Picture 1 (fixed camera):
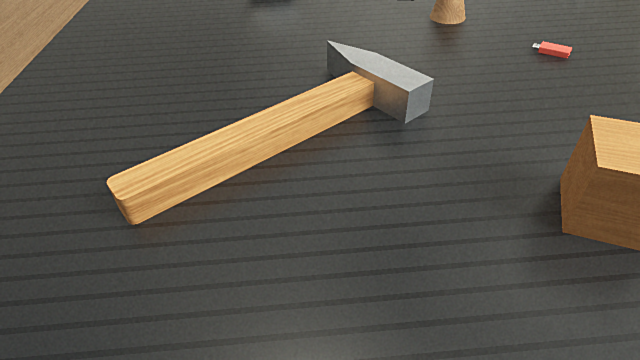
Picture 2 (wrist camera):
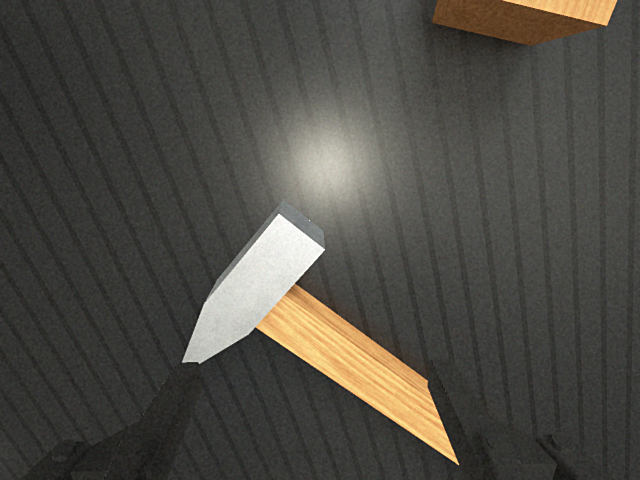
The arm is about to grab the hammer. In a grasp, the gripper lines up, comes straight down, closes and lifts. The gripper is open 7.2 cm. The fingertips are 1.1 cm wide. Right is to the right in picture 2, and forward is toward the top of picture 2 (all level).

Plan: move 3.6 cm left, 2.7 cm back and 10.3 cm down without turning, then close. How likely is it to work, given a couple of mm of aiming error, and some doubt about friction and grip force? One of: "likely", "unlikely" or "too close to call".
too close to call

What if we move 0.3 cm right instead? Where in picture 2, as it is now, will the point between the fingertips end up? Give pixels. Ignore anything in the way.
[323, 374]

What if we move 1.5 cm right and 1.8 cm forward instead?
[364, 326]

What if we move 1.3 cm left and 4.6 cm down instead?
[284, 302]

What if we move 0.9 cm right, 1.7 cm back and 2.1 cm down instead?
[339, 372]

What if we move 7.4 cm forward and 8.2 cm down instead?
[313, 118]

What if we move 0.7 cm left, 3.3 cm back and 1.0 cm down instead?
[297, 431]

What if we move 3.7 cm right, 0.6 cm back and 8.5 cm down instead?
[384, 275]

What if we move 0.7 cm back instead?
[315, 392]
